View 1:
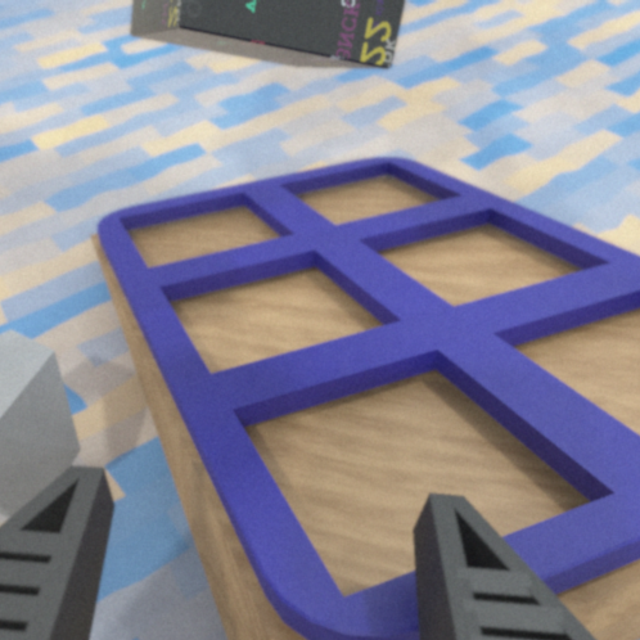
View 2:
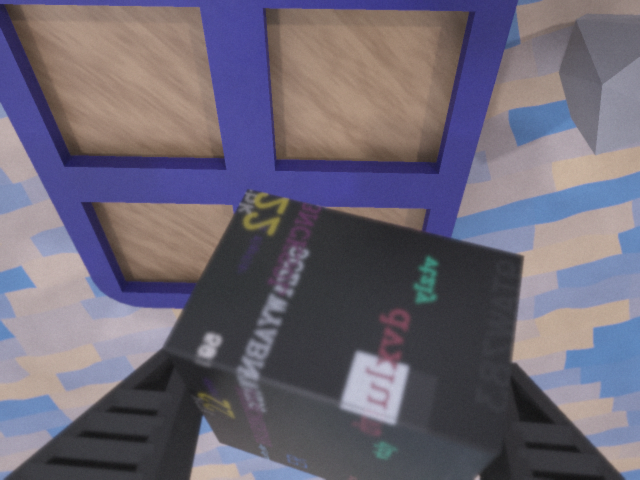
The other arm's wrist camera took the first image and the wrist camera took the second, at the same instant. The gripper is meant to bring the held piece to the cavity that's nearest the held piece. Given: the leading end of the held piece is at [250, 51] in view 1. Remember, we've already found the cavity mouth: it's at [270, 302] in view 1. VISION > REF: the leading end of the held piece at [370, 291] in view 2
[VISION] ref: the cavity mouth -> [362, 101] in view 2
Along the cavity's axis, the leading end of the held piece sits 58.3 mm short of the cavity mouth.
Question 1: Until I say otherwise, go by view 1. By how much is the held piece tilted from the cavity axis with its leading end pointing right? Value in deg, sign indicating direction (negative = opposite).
-14
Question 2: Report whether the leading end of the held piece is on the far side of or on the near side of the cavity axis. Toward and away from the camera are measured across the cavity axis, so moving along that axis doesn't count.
far side
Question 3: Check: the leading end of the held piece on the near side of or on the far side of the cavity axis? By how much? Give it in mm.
far side, 1.5 mm
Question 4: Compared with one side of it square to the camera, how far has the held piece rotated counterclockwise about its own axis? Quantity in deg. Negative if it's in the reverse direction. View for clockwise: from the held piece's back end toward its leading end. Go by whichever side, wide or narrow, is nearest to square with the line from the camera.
20
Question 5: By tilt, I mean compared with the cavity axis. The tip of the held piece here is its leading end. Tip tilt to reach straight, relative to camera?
11° away from the camera.
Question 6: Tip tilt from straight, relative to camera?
11° toward the camera.
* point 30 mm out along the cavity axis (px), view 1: [262, 186]
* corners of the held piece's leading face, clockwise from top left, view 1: [131, 36], [180, 28], [387, 69], [297, 67]
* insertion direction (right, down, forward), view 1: [0.09, 0.84, 0.53]
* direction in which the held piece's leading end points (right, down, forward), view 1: [-0.15, 0.92, 0.35]
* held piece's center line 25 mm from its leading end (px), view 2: [329, 423]
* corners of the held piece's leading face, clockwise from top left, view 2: [251, 189], [520, 254], [461, 368], [273, 314]
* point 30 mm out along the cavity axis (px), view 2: [366, 180]
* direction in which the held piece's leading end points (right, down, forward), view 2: [0.31, -0.77, 0.56]
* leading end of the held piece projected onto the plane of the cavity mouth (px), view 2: [361, 107]
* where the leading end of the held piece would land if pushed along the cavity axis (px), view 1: [268, 299]
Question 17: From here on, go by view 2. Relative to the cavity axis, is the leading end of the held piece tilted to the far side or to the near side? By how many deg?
near side, 4°
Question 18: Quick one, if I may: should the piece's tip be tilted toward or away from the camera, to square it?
Away
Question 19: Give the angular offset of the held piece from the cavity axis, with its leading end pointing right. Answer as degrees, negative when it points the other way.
17
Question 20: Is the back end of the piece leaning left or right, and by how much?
Left, 17°
